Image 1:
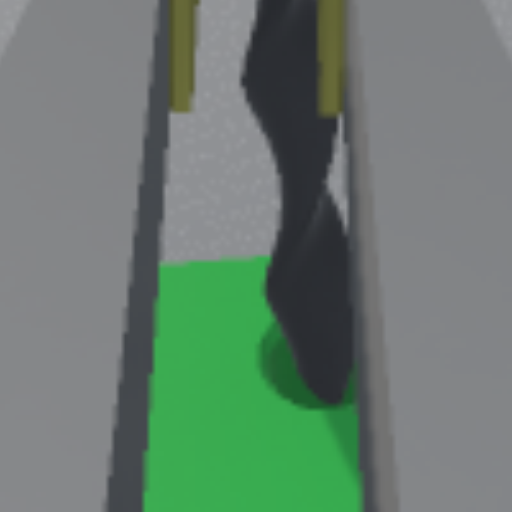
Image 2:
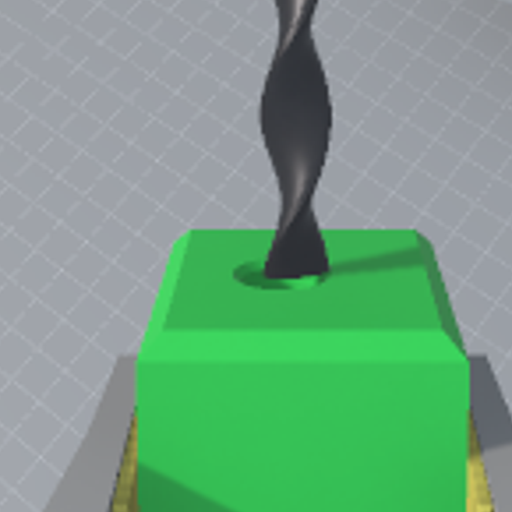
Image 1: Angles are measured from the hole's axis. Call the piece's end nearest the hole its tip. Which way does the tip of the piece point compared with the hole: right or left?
Right

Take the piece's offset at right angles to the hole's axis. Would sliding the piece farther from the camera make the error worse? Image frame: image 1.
No
